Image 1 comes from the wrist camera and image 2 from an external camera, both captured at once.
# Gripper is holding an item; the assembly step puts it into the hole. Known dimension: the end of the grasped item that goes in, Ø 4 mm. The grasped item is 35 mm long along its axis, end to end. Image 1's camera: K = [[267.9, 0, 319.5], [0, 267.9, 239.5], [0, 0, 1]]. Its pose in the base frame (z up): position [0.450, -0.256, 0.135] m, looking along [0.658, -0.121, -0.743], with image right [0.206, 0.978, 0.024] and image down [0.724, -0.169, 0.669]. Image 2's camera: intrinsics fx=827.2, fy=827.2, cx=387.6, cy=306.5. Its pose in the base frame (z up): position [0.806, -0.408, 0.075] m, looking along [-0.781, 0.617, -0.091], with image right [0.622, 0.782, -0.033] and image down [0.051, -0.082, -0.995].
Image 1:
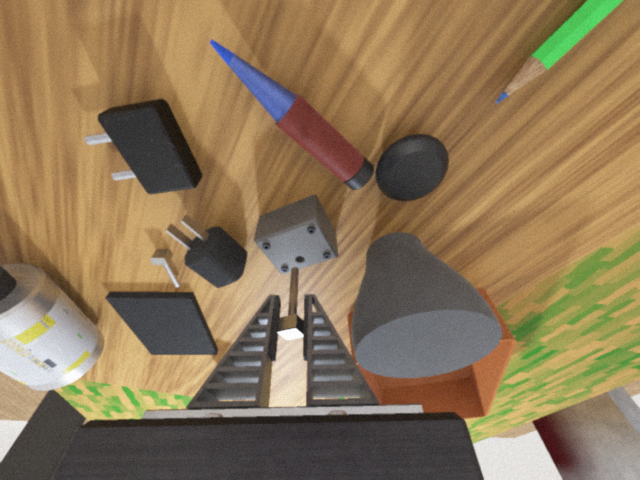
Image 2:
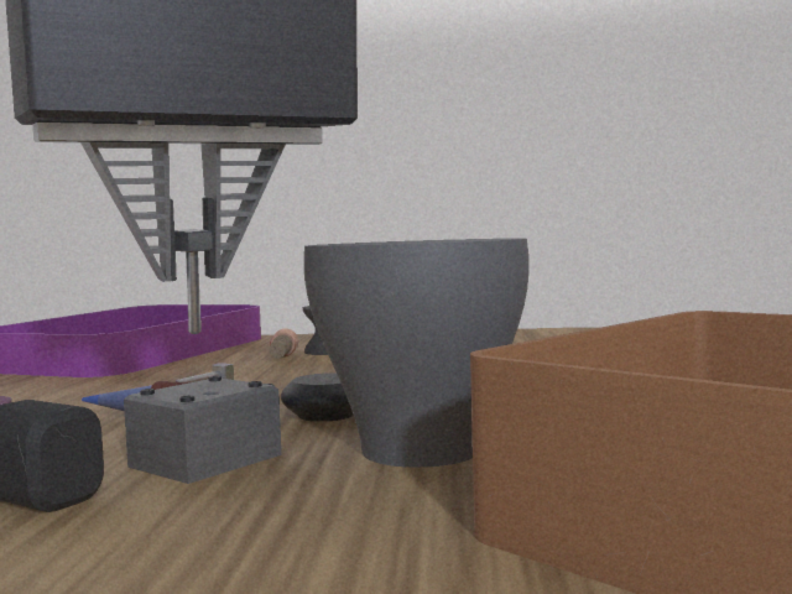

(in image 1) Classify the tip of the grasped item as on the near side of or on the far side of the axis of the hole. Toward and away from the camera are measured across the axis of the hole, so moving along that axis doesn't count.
near side
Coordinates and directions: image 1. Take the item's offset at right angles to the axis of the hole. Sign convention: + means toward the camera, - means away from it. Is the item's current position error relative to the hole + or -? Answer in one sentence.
The error is +.
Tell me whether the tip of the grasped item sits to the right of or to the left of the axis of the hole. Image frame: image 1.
left
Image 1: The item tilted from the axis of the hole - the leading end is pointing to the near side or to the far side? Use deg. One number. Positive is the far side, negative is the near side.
-5
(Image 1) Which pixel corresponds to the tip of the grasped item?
(295, 268)
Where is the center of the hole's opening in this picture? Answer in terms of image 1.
(299, 259)
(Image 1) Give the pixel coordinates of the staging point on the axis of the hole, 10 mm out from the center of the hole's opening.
(299, 272)
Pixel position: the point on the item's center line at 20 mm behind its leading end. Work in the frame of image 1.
(293, 303)
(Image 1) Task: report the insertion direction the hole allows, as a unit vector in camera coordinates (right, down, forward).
[-0.02, -0.67, 0.74]
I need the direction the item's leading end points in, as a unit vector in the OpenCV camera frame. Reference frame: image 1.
[-0.02, -0.73, 0.68]
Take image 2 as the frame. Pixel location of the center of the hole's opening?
(211, 393)
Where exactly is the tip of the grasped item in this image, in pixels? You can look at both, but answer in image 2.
(195, 333)
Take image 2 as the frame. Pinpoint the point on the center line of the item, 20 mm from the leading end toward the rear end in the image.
(192, 274)
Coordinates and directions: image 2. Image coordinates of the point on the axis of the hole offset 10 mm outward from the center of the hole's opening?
(209, 362)
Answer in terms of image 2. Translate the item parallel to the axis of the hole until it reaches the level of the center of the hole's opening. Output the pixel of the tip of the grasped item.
(198, 387)
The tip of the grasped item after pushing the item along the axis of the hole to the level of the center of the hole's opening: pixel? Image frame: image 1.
(296, 243)
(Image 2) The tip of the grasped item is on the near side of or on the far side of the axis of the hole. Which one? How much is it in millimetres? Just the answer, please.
12.3 mm to the far side
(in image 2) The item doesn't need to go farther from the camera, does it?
No, it doesn't.
